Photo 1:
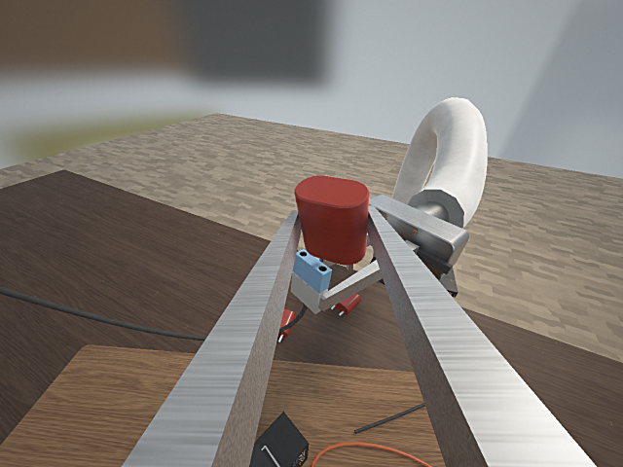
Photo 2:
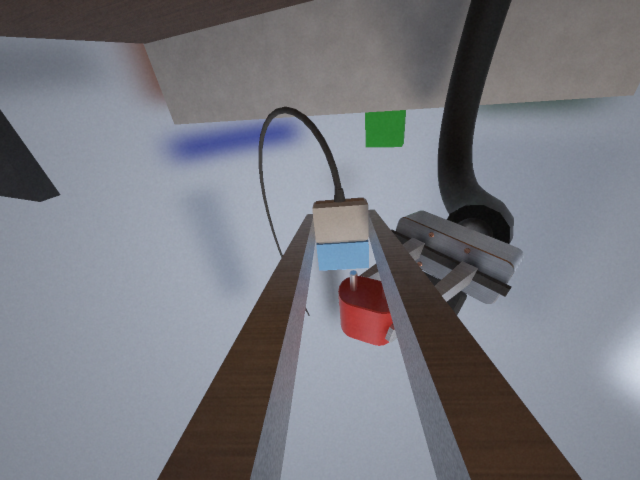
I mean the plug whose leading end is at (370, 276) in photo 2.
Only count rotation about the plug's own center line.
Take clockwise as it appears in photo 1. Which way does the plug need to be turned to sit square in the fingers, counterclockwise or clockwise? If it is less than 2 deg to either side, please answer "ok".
counterclockwise
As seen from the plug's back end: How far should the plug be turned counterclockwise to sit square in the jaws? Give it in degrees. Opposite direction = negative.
+25
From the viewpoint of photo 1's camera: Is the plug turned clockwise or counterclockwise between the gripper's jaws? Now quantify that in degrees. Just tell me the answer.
25 deg clockwise
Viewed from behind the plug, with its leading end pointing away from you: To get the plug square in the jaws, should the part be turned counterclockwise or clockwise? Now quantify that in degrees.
25 deg counterclockwise
